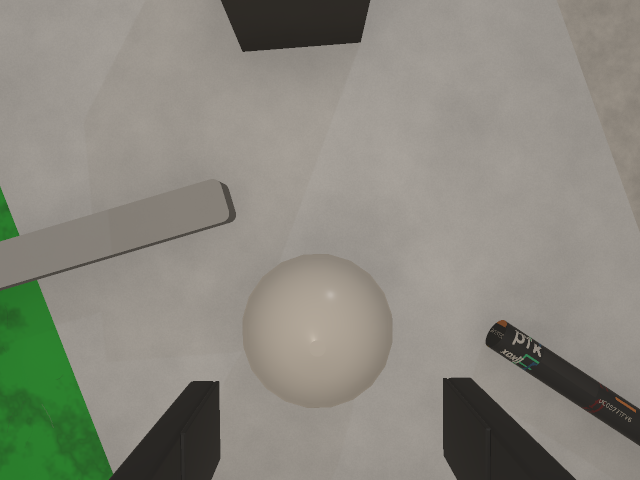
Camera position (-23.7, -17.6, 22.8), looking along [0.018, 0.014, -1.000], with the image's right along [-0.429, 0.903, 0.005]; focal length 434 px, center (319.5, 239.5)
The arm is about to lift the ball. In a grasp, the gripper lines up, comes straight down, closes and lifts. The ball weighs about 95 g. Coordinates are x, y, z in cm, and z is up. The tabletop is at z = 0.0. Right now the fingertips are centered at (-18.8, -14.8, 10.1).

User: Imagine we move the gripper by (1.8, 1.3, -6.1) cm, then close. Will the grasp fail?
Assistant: Yes.
